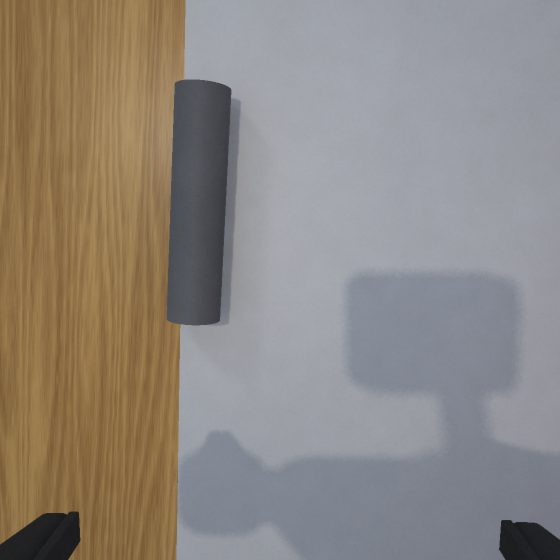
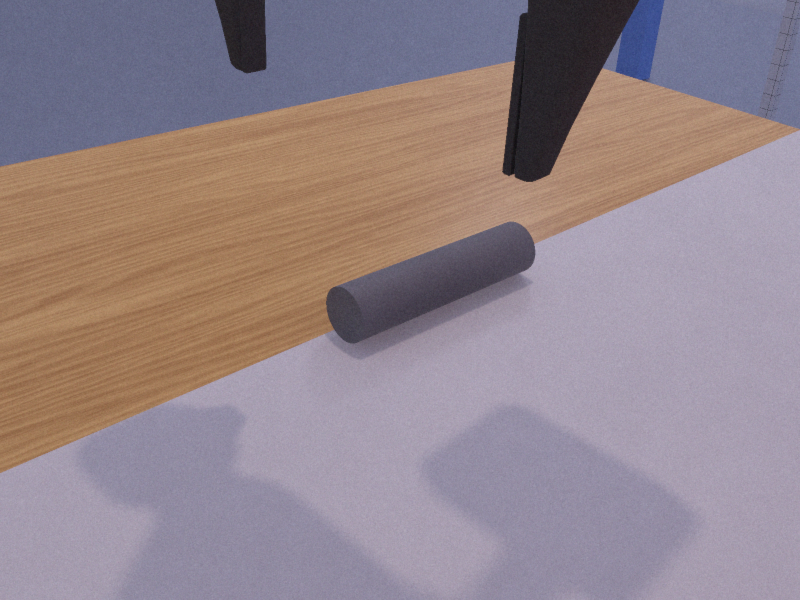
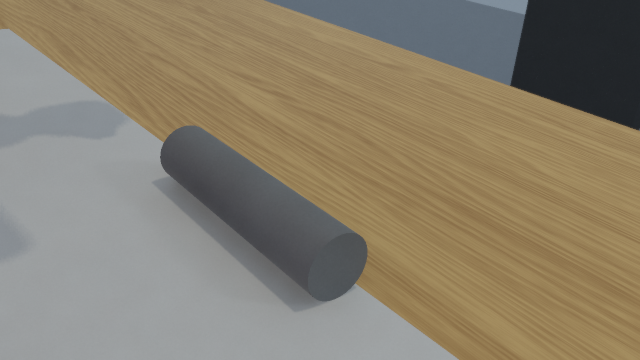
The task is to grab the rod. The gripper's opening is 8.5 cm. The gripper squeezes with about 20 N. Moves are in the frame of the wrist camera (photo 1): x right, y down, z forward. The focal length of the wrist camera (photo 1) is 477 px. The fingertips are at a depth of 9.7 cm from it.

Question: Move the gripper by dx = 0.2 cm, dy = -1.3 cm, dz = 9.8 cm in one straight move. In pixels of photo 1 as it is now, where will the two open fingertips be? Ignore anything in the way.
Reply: (185, 371) and (394, 374)

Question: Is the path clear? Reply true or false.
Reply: false
